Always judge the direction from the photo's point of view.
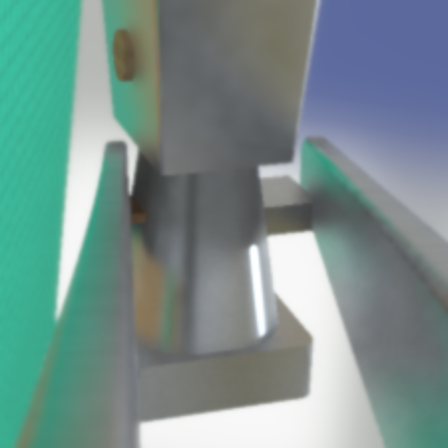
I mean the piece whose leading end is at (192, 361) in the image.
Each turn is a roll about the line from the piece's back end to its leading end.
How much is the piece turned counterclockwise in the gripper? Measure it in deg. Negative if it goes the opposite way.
14
